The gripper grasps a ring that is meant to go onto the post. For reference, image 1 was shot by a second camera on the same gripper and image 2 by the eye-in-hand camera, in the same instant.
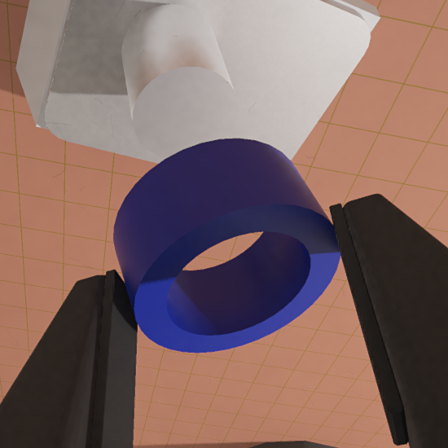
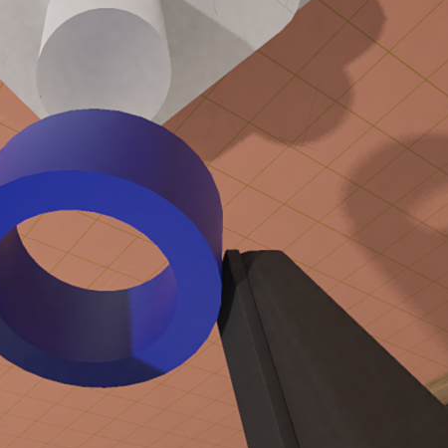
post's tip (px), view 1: [185, 116]
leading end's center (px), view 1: [209, 222]
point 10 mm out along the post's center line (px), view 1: [193, 149]
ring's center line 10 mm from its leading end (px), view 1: [229, 267]
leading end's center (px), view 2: [97, 223]
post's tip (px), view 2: [102, 78]
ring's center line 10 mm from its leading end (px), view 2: [85, 270]
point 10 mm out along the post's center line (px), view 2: [102, 107]
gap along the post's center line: 33.3 mm
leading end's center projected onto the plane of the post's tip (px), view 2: [100, 106]
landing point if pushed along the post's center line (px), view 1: [177, 98]

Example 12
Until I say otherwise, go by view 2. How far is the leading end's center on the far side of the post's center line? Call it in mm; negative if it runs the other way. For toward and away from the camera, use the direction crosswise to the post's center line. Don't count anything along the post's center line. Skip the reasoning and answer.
4.5

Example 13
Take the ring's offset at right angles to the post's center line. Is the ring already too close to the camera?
No

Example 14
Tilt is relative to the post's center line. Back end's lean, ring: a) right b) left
b
